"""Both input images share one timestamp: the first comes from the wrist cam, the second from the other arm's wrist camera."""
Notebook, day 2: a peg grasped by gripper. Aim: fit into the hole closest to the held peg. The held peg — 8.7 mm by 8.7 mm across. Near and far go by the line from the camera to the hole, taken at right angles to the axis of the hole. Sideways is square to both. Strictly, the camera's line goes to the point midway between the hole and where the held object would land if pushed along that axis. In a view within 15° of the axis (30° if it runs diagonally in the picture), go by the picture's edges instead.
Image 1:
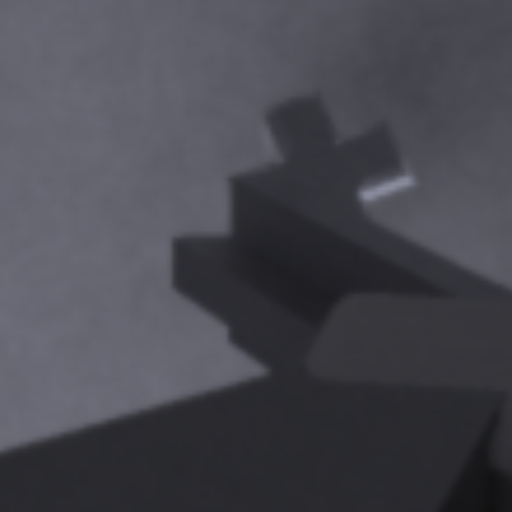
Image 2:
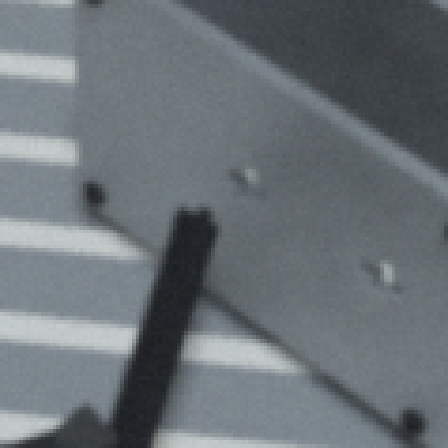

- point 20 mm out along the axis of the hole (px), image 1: [250, 300]
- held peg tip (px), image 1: [254, 257]
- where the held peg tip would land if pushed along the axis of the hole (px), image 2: [240, 182]
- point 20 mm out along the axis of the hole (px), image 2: [176, 246]
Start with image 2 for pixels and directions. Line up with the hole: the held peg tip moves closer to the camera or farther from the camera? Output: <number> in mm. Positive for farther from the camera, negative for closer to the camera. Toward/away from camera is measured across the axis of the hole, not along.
-0.5
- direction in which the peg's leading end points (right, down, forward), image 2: [0.25, -0.82, 0.51]
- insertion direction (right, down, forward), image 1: [-0.01, -0.21, 0.98]
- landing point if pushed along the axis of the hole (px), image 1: [296, 186]
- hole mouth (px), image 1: [319, 181]
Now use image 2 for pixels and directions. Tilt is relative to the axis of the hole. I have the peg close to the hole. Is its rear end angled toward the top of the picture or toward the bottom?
Bottom
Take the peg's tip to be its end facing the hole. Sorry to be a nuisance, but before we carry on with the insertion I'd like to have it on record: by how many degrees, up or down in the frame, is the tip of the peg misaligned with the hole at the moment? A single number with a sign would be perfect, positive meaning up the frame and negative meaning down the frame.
+25°
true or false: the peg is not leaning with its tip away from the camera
false
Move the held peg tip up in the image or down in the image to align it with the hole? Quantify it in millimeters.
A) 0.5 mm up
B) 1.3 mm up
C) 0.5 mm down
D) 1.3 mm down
D
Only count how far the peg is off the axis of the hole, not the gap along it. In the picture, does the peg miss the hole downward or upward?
It misses upward in the picture.
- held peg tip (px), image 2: [197, 219]
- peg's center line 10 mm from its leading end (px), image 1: [307, 289]
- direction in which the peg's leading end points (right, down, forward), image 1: [-0.44, -0.06, 0.89]
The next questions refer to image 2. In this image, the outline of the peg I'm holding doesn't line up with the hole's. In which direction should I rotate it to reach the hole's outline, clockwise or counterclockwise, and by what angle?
Counterclockwise, 24°.
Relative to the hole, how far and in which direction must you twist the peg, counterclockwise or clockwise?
Twist it 24° counterclockwise.
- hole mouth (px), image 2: [245, 186]
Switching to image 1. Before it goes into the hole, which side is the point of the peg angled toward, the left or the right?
It's angled toward the left.
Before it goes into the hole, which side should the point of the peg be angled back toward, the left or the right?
It should be angled back toward the right.
